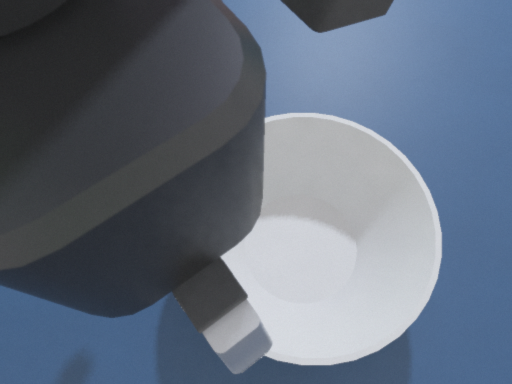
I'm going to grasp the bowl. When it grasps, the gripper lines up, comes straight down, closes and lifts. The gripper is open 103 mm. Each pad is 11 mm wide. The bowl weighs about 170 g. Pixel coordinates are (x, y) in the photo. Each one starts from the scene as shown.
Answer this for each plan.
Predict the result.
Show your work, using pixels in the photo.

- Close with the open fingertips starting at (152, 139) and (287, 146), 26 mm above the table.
Way in: a finger hits the bowl at (299, 117).
Answer: A finger hits the bowl on the way in.

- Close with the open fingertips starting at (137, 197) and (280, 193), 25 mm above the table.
Way in: clear.
The fingers overlap it by 32 mm from their tips.
Width at the pads: 29 mm
Once gripped, the pads press on it about 30° from head-on.
Weight: about 170 g
Center of mass: (303, 238), 69 mm horizontally from the middle of where it's gripped
That's more twist than the pads can resist.
Answer: It swings in the fingers, since they grip too far from its center of mass.
